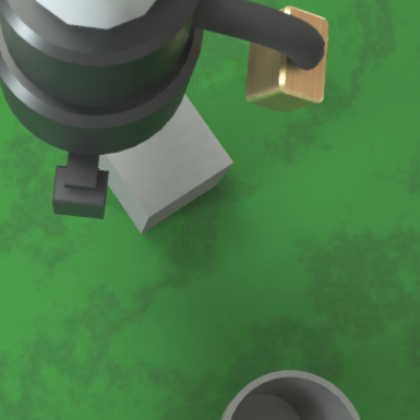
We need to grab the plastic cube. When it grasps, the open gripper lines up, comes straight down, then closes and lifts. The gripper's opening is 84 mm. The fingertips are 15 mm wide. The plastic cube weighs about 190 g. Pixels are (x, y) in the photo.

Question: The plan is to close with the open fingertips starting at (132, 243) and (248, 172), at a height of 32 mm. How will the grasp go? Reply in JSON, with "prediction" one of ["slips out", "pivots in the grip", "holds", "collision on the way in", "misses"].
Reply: {"prediction": "holds"}
